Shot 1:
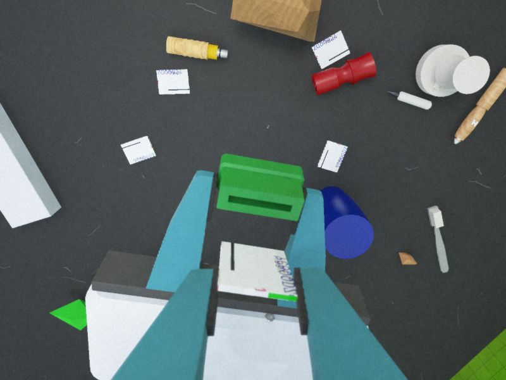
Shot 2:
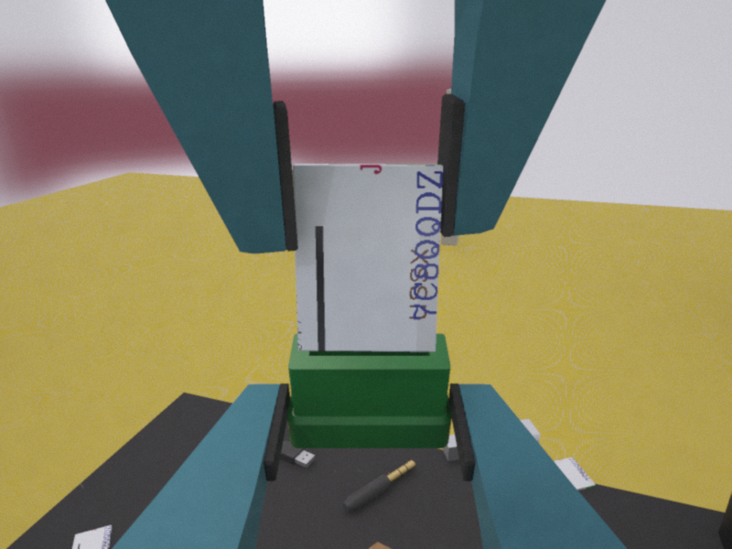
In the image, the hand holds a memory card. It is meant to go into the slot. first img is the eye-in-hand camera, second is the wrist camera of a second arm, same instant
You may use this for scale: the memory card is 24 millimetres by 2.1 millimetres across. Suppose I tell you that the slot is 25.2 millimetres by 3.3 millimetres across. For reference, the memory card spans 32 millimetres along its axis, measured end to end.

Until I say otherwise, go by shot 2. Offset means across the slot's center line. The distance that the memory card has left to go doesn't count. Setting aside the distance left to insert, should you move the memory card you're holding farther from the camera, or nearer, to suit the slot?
Farther
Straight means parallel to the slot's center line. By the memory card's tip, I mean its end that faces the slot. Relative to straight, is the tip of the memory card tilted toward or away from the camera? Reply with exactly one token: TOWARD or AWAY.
TOWARD
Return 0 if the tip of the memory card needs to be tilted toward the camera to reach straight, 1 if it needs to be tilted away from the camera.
1
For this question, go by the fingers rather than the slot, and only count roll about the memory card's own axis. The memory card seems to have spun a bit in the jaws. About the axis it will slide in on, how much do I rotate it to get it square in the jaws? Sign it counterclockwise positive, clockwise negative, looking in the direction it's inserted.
12°
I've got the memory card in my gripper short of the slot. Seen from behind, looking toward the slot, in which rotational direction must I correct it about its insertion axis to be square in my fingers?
Counter-clockwise
